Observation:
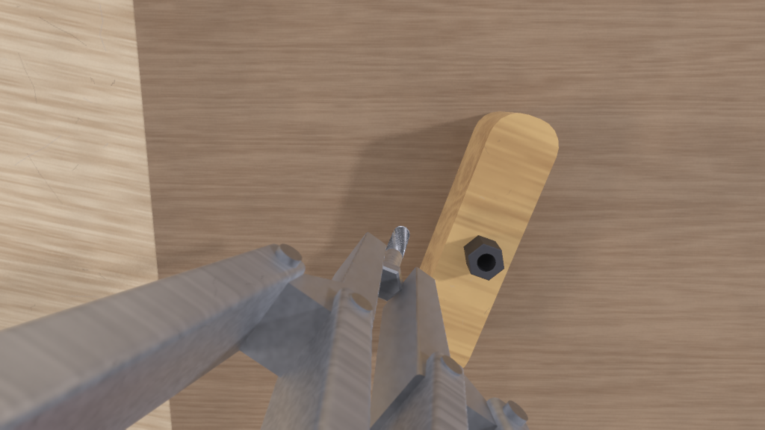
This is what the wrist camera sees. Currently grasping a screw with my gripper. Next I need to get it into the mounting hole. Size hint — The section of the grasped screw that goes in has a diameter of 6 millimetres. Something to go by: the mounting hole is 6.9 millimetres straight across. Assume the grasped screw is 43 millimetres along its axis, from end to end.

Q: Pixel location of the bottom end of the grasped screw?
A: (401, 233)

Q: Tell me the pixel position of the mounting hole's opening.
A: (486, 262)

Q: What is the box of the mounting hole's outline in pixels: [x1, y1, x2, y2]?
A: [476, 253, 495, 271]

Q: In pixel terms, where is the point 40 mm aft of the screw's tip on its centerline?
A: (384, 279)

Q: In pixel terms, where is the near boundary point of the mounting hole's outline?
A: (483, 253)

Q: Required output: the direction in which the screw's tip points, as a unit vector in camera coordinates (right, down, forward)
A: [0.15, -0.28, 0.95]

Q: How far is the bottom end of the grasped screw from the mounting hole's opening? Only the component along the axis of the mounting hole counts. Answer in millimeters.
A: 8.4 mm

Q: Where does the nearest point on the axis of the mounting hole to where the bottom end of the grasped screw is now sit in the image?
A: (490, 269)

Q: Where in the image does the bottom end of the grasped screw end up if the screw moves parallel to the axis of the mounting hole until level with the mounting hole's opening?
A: (401, 228)

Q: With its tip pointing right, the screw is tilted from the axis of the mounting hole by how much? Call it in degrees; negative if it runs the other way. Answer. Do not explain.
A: 8

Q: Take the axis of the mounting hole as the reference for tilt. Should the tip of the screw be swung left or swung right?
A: It should be swung left.

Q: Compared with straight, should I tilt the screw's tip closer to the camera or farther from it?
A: Farther from the camera.

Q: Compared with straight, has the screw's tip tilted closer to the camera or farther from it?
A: Closer to the camera.

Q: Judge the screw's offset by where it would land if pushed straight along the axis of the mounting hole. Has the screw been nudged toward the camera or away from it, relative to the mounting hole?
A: Toward it

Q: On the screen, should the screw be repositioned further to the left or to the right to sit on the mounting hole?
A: It should be repositioned further to the right.

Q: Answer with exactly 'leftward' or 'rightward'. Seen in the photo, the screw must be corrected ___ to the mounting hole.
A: rightward
